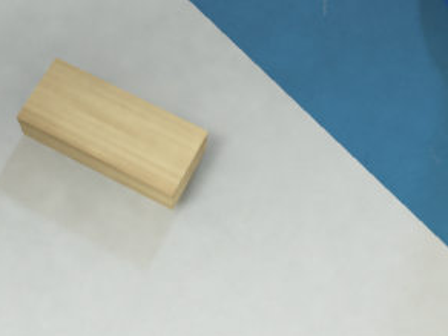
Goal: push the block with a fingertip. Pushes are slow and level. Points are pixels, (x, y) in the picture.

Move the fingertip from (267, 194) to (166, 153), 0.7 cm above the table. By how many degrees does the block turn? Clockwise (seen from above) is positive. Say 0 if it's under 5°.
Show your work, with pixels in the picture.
In the picture, it goes mostly left.
The center of mass is at (113, 132).
The push's line passes through the center of mass.
Pushing left, through the center of mass, slides it with almost no turn.
Answer: 0
